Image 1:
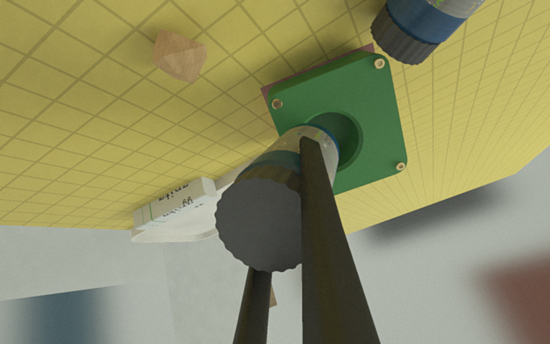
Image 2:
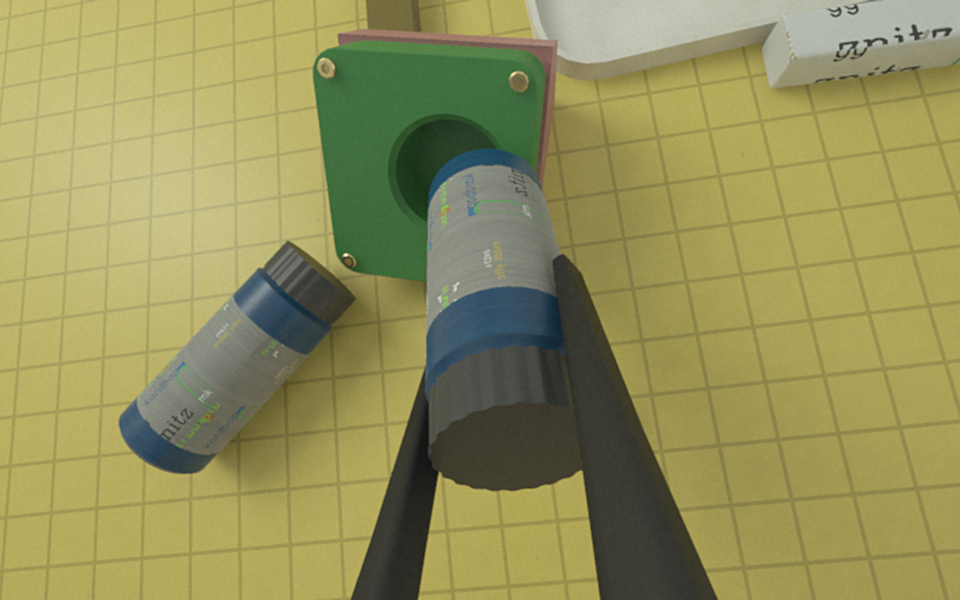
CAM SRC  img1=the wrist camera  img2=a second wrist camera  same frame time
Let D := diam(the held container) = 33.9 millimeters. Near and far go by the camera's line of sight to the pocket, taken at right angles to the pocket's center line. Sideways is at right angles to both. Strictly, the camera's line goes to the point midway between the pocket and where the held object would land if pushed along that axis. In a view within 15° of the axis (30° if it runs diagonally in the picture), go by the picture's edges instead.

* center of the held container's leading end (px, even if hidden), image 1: (308, 152)
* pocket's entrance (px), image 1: (329, 143)
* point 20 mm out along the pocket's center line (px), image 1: (337, 157)
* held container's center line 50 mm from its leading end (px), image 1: (288, 185)
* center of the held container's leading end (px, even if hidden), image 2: (485, 197)
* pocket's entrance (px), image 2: (448, 180)
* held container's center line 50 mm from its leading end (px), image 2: (500, 317)
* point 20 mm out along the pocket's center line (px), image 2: (431, 203)
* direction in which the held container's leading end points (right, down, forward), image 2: [-0.06, -0.70, 0.71]
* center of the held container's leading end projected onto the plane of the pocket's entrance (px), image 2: (488, 190)
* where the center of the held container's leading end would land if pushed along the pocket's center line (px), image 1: (307, 148)
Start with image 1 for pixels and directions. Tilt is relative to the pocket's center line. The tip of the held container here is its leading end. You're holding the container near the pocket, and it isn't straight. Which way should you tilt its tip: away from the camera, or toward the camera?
toward
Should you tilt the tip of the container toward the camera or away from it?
toward
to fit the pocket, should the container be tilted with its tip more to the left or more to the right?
left
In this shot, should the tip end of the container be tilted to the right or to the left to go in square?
It should be tilted to the left.
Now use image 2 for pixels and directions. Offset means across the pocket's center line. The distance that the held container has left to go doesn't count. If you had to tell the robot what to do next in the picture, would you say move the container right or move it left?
I'd say move it left.
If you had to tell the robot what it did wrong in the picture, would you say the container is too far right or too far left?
I'd say it's too far right.
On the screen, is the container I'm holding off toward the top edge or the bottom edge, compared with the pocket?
bottom
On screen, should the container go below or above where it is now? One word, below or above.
above
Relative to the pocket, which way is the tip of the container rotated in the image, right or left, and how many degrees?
Left, 14 degrees
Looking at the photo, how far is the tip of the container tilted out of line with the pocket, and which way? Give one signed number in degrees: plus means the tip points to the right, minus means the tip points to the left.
-14°
